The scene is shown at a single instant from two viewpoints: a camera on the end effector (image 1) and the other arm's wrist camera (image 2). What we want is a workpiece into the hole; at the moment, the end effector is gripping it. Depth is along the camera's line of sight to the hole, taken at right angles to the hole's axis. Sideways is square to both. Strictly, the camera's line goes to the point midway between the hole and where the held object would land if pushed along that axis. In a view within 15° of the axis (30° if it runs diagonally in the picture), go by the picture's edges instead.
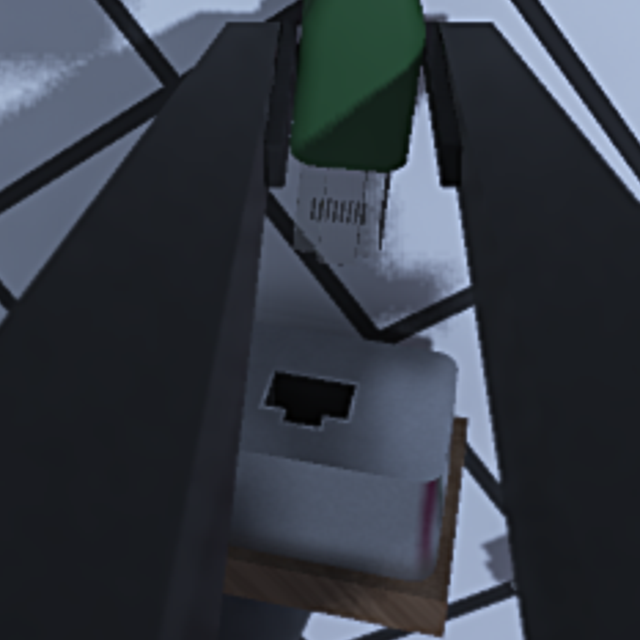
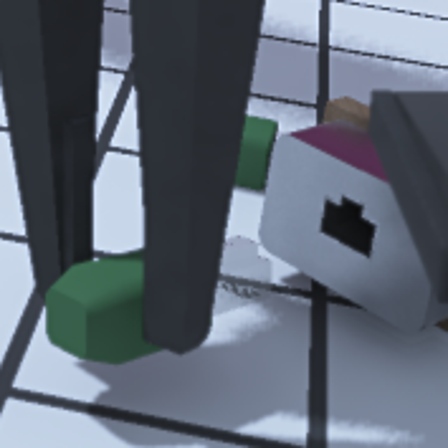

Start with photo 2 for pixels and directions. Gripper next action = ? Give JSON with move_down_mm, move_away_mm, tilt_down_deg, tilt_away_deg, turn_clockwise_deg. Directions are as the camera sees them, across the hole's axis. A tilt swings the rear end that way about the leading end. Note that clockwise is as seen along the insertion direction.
{"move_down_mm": -0.8, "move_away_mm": -3.7, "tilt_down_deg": 3, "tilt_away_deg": -3, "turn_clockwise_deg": 11}
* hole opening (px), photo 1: (310, 395)
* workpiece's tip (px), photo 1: (336, 239)
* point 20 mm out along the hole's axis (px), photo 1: (314, 275)
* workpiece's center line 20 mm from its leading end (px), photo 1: (352, 109)
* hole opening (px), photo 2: (347, 228)
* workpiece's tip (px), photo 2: (248, 269)
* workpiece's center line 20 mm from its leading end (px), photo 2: (161, 295)
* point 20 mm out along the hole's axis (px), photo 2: (276, 253)
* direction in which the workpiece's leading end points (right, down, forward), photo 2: [0.77, -0.09, 0.63]
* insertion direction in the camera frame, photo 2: [0.73, -0.11, 0.67]
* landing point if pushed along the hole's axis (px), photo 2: (334, 237)
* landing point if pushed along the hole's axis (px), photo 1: (330, 382)

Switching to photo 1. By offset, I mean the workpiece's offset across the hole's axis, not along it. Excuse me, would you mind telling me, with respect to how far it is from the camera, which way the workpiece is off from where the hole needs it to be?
Too far from the camera

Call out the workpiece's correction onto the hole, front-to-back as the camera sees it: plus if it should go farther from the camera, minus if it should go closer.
-2.5 mm
